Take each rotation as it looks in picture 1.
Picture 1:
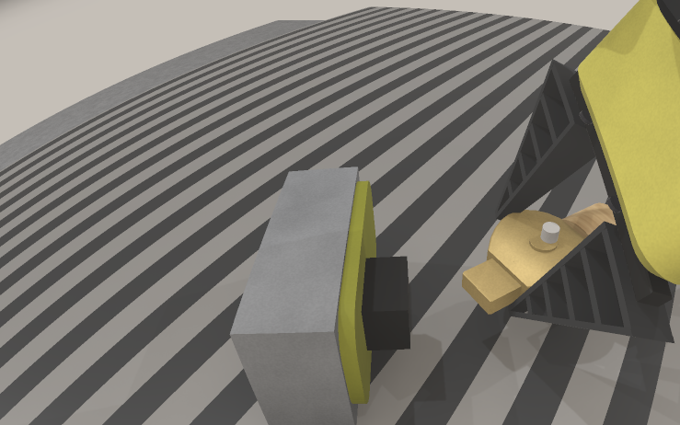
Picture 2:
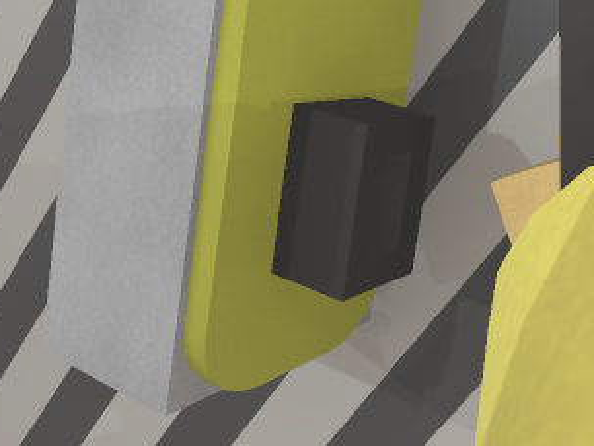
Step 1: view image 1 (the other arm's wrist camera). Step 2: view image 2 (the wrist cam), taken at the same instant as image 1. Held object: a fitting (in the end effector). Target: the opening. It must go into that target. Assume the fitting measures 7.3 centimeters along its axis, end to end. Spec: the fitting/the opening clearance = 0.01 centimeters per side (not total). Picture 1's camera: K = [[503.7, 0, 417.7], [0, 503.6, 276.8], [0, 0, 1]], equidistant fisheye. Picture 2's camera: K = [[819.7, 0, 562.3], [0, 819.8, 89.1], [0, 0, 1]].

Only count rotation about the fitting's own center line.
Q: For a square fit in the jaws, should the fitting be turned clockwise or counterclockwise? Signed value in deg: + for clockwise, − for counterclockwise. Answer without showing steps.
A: +18.6
